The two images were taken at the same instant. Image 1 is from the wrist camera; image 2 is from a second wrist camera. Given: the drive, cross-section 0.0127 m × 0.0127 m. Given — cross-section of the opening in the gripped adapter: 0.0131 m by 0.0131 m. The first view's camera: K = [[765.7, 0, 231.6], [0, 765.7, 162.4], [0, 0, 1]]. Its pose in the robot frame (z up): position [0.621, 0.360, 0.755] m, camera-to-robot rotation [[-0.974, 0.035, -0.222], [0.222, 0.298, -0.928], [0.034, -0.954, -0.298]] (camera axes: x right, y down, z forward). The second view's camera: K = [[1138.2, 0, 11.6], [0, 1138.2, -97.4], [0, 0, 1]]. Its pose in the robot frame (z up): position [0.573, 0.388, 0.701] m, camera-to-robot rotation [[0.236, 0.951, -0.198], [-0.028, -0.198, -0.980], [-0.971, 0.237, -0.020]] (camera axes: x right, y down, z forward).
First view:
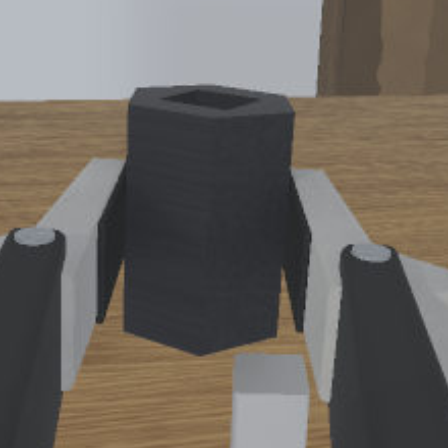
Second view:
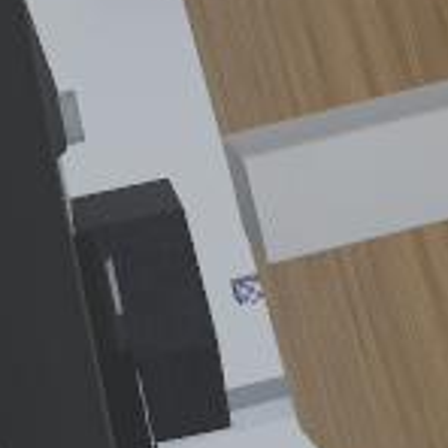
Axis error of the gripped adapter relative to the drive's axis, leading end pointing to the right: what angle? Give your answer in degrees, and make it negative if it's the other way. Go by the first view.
-1
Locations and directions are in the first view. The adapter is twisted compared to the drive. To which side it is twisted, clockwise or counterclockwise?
Clockwise
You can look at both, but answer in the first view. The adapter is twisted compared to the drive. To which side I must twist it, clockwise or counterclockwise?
Counterclockwise
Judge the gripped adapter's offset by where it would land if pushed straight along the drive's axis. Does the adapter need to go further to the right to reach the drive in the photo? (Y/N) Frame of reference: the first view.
Y
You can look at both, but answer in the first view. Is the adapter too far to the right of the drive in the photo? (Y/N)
N
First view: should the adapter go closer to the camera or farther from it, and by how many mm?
closer to the camera, 7 mm
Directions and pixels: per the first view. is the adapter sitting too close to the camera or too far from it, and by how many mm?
too far from the camera, 7 mm
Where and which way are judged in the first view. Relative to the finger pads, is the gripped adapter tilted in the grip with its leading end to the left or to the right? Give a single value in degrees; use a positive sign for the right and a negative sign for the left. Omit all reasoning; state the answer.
0
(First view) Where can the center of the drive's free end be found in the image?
[270, 373]
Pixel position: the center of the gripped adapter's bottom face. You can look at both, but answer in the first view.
[200, 315]
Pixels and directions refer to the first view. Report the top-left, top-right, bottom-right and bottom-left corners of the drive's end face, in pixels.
[234, 353], [302, 354], [310, 395], [235, 393]
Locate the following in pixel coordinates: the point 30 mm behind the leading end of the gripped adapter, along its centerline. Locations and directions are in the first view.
[208, 155]
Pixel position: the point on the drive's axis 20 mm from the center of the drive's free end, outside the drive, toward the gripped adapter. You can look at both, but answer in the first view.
[276, 269]
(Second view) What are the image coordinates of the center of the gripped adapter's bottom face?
[198, 295]
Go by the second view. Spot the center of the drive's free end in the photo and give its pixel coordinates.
[244, 197]
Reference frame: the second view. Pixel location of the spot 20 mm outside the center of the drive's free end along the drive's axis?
[80, 238]
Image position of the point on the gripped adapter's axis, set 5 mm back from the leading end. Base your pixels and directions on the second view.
[159, 303]
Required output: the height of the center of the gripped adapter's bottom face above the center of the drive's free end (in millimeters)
7 mm
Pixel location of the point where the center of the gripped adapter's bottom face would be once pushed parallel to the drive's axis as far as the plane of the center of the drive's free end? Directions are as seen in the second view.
[255, 281]
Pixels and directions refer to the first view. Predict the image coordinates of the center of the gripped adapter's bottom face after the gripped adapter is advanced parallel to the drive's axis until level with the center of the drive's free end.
[199, 350]
